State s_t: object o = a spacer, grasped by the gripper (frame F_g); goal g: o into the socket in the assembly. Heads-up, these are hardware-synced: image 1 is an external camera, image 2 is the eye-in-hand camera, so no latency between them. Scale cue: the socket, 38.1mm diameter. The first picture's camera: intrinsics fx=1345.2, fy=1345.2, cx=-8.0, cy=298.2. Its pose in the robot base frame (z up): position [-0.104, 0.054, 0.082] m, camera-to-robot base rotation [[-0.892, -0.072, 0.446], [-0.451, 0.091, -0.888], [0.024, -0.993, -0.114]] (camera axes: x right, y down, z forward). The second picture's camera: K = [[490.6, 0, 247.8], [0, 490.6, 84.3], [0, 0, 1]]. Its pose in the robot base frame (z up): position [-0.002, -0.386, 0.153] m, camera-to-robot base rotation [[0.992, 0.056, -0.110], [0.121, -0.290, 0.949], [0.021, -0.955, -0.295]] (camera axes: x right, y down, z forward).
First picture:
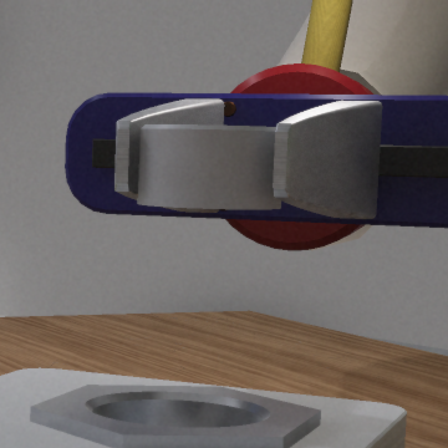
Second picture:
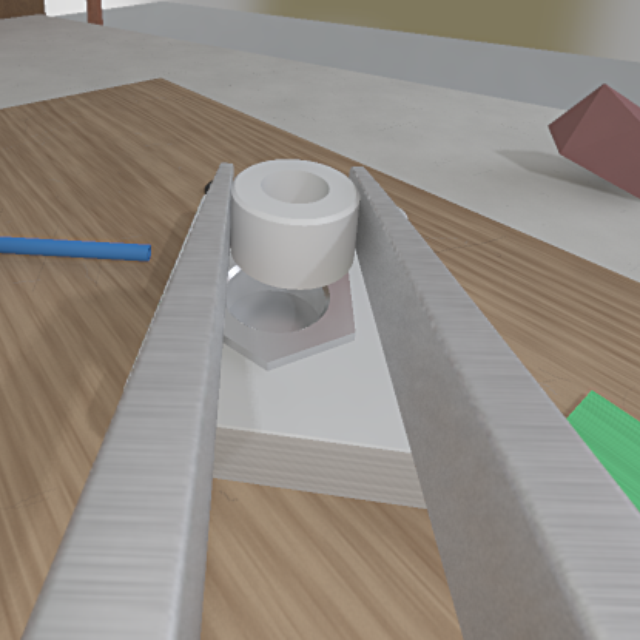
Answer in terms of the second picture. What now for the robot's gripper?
Move the spacer 5 mm to the left and 35 mm away from the viewer. Then slide it straight in.
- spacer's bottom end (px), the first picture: (208, 205)
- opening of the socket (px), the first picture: (176, 408)
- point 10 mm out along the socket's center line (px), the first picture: (178, 364)
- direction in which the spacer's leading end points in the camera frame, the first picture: [-0.02, 0.99, 0.11]
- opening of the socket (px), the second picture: (275, 290)
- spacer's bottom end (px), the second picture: (291, 247)
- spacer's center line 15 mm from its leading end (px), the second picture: (294, 200)
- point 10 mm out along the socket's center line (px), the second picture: (276, 268)
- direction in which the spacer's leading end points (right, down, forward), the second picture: [-0.02, 0.96, 0.29]
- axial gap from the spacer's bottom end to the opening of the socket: 44 mm
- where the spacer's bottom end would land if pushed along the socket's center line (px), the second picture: (284, 369)
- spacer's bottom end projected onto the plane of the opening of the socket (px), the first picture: (201, 383)
